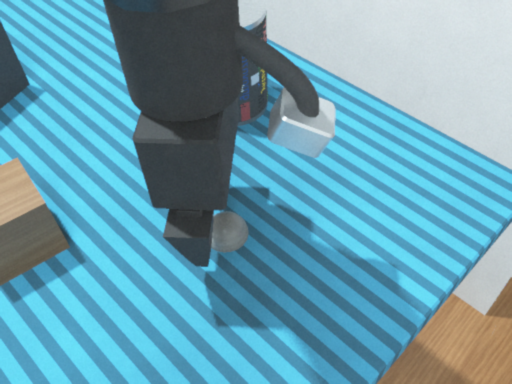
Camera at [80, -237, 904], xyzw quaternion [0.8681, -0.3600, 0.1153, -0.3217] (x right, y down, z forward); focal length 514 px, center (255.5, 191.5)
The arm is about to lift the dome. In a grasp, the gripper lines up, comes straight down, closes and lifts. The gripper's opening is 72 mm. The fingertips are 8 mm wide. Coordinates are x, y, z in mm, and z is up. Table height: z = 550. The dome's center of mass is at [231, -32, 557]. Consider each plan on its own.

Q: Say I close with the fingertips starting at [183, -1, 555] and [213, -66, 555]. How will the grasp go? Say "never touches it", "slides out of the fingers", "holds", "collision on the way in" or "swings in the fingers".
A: never touches it

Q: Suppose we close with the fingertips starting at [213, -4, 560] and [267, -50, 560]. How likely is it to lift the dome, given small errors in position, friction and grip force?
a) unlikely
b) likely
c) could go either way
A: c
